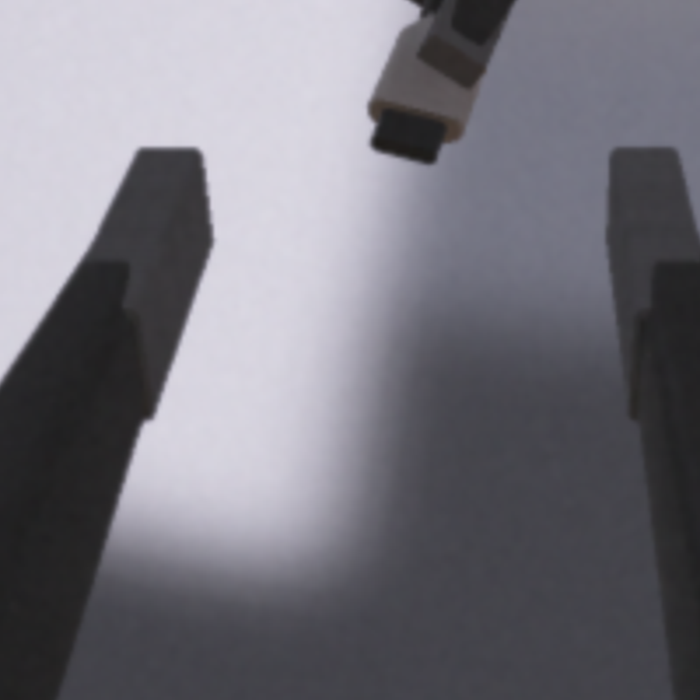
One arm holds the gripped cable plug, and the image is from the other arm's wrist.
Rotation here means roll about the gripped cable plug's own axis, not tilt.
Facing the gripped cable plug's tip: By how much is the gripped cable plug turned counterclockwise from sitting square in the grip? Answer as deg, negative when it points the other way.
+21.6

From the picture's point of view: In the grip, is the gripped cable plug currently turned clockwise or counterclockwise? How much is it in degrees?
Counterclockwise, 21.6°

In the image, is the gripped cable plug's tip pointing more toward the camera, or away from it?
Toward

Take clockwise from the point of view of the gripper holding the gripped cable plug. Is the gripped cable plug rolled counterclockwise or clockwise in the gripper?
Clockwise
